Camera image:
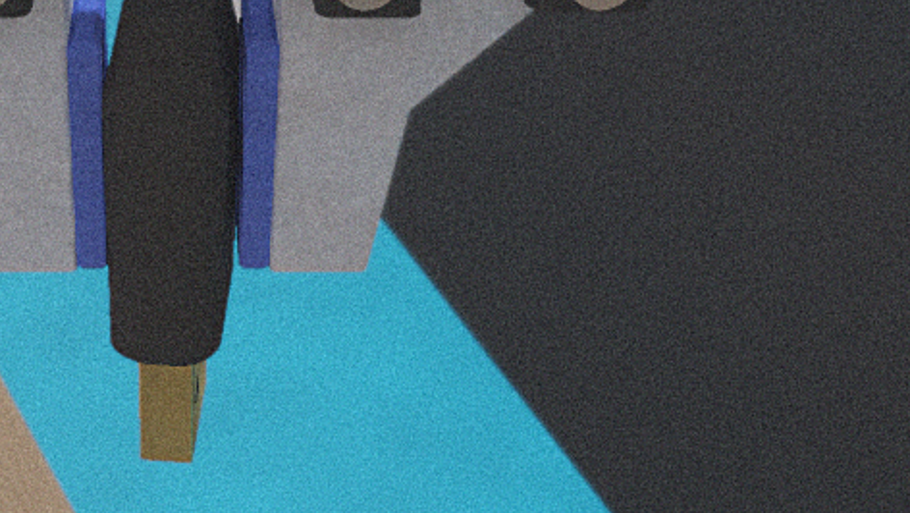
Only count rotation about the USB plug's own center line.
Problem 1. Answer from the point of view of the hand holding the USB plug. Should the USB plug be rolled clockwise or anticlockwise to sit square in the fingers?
anticlockwise
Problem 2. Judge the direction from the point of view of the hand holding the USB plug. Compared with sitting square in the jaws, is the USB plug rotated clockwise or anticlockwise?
clockwise
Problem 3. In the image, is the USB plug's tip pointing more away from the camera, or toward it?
away
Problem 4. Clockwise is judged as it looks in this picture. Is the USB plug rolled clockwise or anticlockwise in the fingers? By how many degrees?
6.8° clockwise
